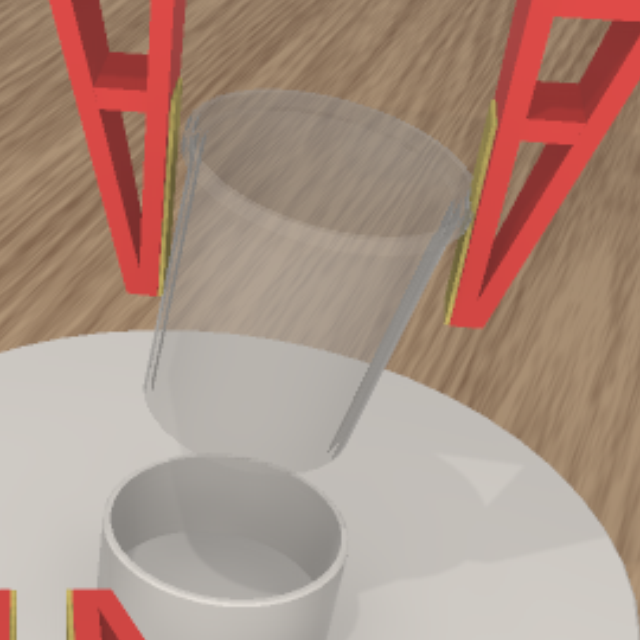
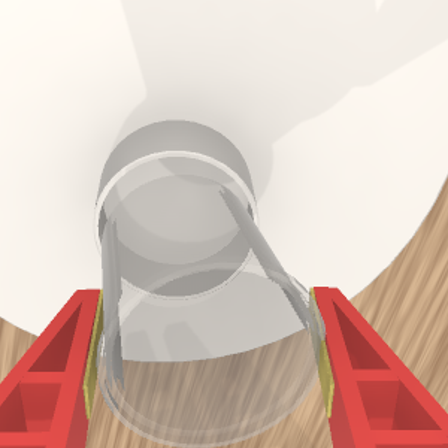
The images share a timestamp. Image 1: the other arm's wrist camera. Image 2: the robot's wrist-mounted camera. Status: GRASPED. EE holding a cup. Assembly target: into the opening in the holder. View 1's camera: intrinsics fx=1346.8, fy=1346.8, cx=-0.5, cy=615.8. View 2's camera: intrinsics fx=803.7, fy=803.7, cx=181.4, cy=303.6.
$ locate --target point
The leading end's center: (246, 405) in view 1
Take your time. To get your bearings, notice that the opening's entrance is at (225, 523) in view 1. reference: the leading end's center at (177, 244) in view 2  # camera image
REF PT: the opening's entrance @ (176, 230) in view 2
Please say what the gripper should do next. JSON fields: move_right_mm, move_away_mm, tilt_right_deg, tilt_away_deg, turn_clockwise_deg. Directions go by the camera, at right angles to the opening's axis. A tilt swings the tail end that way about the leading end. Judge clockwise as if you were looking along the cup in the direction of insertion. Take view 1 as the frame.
{"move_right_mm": -0.4, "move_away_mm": -5.8, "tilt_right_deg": -8, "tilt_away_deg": 2, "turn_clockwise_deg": 0}
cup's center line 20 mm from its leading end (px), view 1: (285, 292)
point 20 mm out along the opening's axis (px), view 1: (242, 417)
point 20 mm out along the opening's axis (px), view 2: (176, 273)
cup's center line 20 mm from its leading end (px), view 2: (193, 296)
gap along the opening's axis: 18.3 mm
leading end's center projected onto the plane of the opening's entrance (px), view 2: (177, 207)
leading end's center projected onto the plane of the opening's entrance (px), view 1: (231, 501)
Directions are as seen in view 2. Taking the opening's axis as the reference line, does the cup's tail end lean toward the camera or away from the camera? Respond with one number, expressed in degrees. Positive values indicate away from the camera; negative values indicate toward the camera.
2
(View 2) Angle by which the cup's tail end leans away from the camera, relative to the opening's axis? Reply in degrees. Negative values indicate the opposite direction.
2
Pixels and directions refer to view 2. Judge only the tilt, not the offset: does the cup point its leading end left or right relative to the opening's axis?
left
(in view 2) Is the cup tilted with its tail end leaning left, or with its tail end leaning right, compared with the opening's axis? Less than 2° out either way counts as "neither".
right
